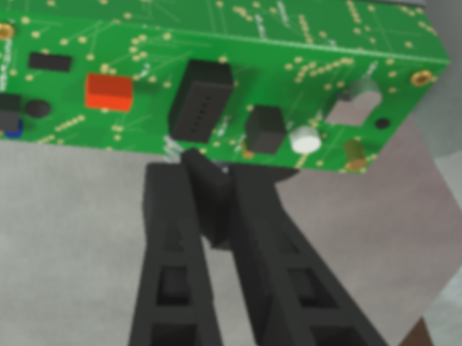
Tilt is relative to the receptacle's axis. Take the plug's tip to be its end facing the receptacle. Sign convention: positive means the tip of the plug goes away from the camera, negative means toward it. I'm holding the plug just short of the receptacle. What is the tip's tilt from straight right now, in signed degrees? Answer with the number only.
11.1
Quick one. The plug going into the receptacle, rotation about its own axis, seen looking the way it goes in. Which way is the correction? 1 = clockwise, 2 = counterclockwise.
1
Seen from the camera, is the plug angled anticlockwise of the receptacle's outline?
Yes
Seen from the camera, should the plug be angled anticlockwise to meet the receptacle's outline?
No
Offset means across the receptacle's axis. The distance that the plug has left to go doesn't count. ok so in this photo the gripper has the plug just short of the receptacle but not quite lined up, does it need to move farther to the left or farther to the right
farther to the right
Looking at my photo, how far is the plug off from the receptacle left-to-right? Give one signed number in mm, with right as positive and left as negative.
-10 mm
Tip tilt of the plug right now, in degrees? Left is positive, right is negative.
+32.5°
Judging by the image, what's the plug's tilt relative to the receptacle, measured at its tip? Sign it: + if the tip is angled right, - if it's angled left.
-32.5°
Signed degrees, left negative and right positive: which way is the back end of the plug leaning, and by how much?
+32.5°
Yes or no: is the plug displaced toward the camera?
Yes
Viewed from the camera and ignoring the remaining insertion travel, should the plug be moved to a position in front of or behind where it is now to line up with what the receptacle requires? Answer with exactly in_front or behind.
behind
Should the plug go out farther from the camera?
Yes
